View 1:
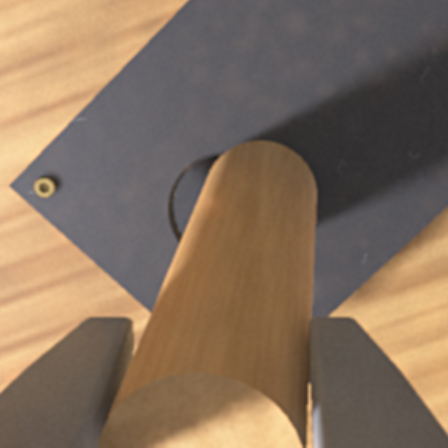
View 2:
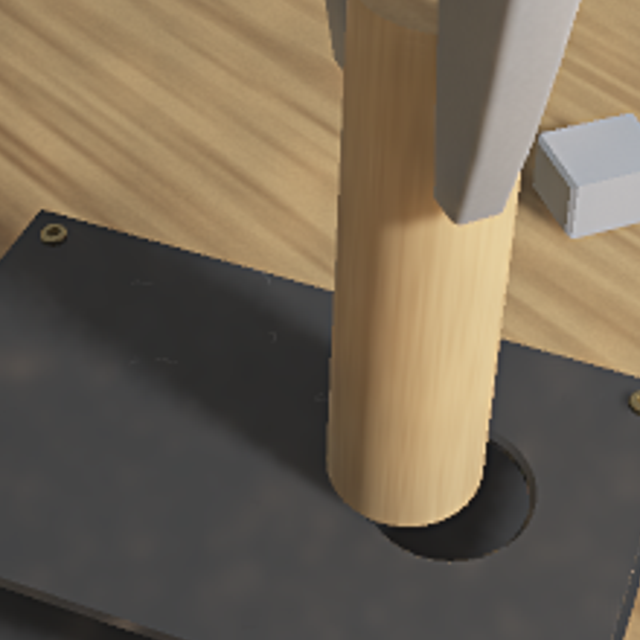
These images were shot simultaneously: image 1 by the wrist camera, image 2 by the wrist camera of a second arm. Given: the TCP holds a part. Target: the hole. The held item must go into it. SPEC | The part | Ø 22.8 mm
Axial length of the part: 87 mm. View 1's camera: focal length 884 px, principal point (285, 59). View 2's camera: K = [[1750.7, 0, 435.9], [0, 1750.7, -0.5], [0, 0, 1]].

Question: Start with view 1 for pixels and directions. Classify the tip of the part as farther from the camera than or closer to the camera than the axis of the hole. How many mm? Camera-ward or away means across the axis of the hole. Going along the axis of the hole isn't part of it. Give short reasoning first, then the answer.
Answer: View 1: leading end at (261, 194), hole at (230, 210)
View 2: leading end at (404, 460), hole at (447, 487)
Let g be the gap along the axis, d the offset away from view 1's camera, and s the offset to the right in view 1
s ≈ 5.7 mm
In view 1 it looks -4.4 mm out along the axis: 0.36 g + 0.93 d - 0.04 s = -4.4
In view 2 it looks 3.2 mm out along the axis: 0.64 g + 0.27 d + 0.72 s = 3.2
Solving: g = 0.6 mm, d = -4.7 mm
Answer: 4.7 mm closer
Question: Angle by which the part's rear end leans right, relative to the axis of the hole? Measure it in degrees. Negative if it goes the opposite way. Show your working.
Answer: Leading end at (261, 194)
50 mm back along its center line: (235, 308)
If it were straight, that would be at (248, 308)
The difference has a component of 12.4 px left
At about 6.7 px/mm, that's 12.4 / 6.7 = 1.9 mm
Its rear end leans asin(1.9 / 50) = 2° that way, so its leading end points right
Answer: -2
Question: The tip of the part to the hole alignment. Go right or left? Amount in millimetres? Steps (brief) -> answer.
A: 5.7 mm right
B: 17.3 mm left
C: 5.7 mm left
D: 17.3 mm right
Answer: Leading end at (261, 194), hole at (230, 210)
Gap along the axis ≈ 0.6 mm
Pushed straight in, it lands at (261, 193)
Its miss has a component of 27.8 px right
Scale that way ≈ 4.86 px/mm
Offset = 27.8 / 4.86 = 5.7 mm
Answer: C
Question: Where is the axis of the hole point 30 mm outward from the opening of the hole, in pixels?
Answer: (217, 273)
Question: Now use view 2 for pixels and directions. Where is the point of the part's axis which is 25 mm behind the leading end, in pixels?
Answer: (415, 343)
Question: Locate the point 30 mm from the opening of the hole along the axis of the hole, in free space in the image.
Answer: (459, 338)
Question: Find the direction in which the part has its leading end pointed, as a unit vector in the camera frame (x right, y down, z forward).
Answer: [-0.07, 0.80, 0.59]
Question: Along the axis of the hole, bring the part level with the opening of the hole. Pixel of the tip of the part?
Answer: (404, 463)
